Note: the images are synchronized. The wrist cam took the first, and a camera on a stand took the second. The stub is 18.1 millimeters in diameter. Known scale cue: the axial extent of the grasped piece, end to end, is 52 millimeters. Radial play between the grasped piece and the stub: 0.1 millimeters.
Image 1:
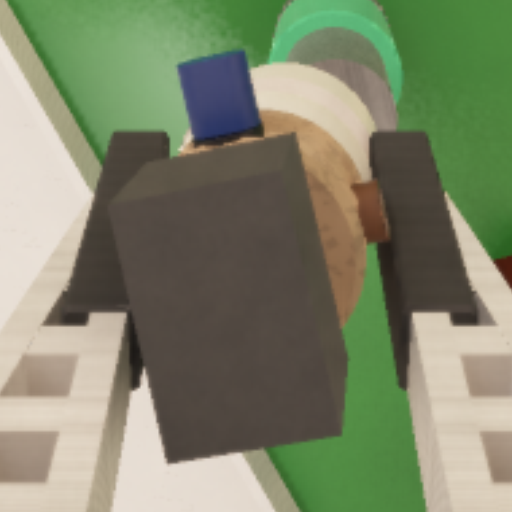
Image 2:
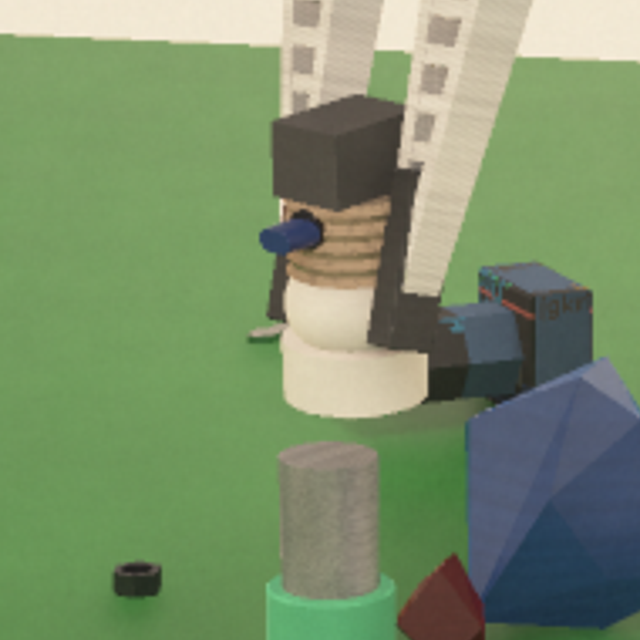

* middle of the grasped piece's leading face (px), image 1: x=286, y=157
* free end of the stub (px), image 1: x=336, y=118
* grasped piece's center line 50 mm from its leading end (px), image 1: x=226, y=310
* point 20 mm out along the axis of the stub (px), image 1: x=338, y=163
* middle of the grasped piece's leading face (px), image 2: x=356, y=393
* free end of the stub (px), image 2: x=328, y=455
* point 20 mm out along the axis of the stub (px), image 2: x=326, y=348
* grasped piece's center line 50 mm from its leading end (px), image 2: x=346, y=123
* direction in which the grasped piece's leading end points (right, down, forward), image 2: [0.00, 0.92, 0.39]
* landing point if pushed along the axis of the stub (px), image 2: x=357, y=462
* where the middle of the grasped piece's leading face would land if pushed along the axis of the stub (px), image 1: x=289, y=128

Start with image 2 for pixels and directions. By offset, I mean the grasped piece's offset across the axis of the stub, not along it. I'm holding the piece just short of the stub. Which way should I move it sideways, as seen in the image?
Left.

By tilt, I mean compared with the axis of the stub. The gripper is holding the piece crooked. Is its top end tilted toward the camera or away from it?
toward

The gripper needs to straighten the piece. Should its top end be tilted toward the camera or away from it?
away

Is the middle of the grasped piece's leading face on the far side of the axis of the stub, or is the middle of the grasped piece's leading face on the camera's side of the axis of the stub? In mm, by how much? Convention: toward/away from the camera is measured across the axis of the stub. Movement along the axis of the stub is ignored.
camera's side, 4.8 mm

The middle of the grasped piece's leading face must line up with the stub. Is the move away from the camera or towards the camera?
away

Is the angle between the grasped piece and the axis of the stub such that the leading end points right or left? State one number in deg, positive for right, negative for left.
1

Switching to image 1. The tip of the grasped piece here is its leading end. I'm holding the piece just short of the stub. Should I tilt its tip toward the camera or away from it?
Toward the camera.

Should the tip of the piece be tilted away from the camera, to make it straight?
No
